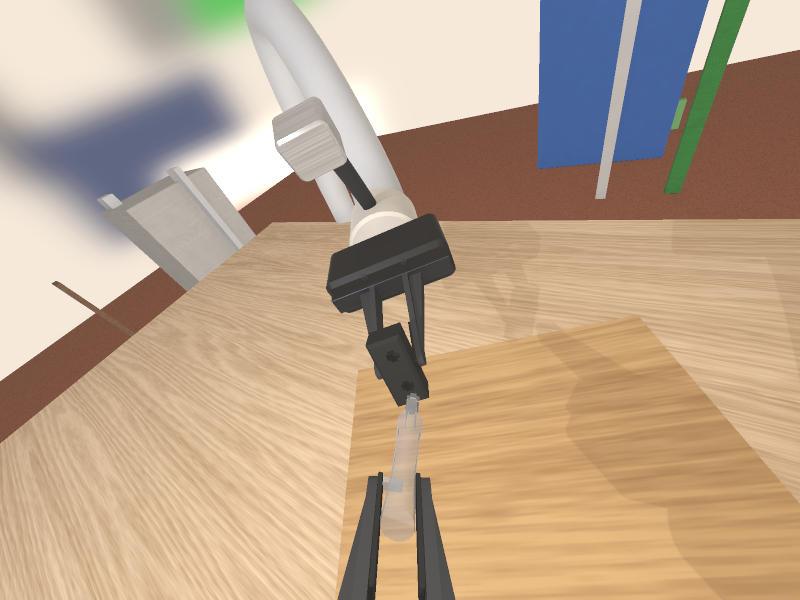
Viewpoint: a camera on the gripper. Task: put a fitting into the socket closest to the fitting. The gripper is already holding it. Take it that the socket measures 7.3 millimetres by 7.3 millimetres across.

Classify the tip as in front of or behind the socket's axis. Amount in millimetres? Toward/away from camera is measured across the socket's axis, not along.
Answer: in front, 2.9 mm

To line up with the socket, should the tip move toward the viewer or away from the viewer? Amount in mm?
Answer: away, 2.9 mm

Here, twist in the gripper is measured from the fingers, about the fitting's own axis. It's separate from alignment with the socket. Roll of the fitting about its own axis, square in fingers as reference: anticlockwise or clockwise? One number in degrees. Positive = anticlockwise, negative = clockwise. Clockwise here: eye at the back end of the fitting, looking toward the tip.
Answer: 0

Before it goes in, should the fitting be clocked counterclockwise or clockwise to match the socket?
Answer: counterclockwise

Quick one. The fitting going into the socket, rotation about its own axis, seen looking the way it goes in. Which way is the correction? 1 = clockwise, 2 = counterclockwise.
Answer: 2

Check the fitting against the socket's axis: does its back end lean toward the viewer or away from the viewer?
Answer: toward

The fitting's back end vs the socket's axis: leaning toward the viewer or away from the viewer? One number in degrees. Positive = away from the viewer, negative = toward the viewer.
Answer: -2
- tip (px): [413, 397]
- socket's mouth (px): [407, 386]
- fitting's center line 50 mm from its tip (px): [401, 488]
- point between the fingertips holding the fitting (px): [399, 479]
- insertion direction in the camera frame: [0.04, -0.40, 0.92]
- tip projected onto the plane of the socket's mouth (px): [413, 382]
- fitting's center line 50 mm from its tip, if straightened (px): [413, 493]
